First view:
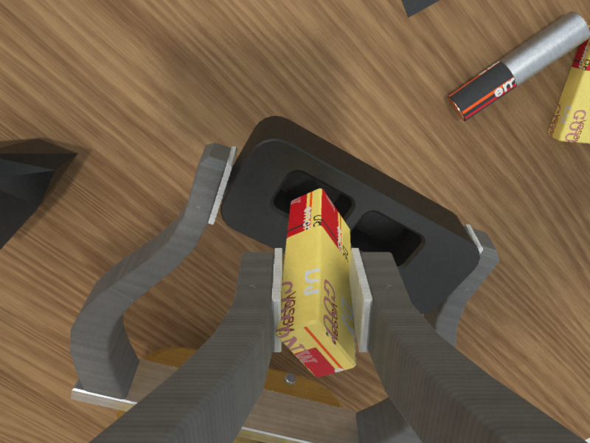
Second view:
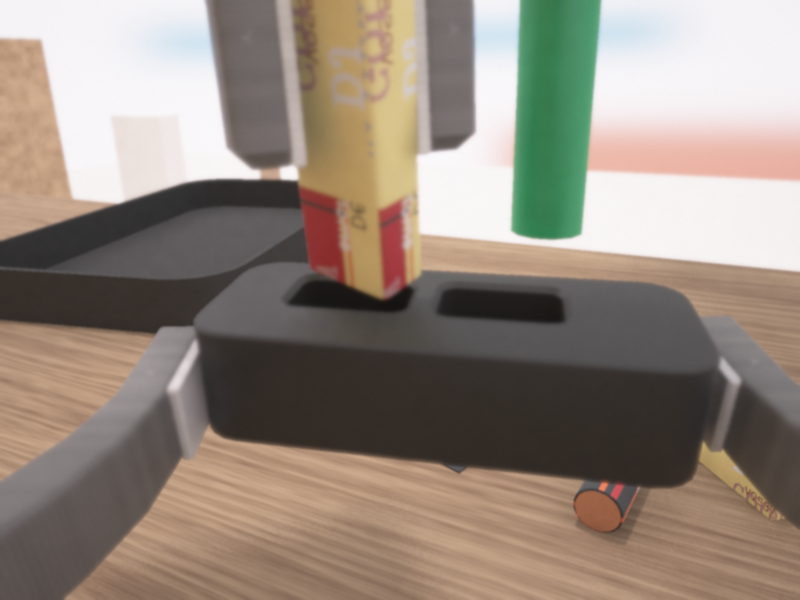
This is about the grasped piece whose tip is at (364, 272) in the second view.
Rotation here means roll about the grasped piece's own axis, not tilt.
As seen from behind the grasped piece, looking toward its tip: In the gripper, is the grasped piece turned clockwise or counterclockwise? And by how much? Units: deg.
31 deg counterclockwise

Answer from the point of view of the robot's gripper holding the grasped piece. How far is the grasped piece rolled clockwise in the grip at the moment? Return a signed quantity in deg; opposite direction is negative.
-31

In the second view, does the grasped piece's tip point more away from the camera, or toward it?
Away
